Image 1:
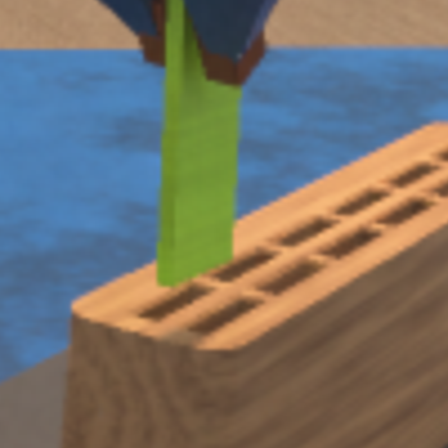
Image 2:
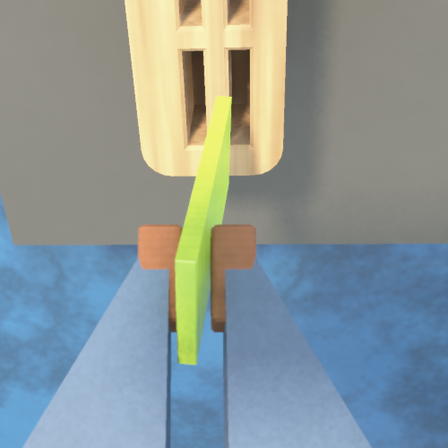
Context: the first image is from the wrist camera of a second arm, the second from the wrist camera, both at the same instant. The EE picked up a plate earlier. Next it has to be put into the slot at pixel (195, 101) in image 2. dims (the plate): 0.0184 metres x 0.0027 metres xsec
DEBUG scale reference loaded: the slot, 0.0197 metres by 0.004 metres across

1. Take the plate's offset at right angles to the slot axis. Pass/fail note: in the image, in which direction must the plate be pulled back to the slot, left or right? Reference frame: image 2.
Left
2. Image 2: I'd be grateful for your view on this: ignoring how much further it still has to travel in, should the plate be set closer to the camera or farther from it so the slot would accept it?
closer
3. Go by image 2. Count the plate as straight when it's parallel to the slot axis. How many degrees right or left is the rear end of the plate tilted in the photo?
4° left.
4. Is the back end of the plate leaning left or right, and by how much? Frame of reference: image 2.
Left, 4°
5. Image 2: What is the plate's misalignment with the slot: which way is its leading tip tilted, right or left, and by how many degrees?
Right, 4 degrees
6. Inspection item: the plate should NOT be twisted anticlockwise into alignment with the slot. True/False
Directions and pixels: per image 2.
False
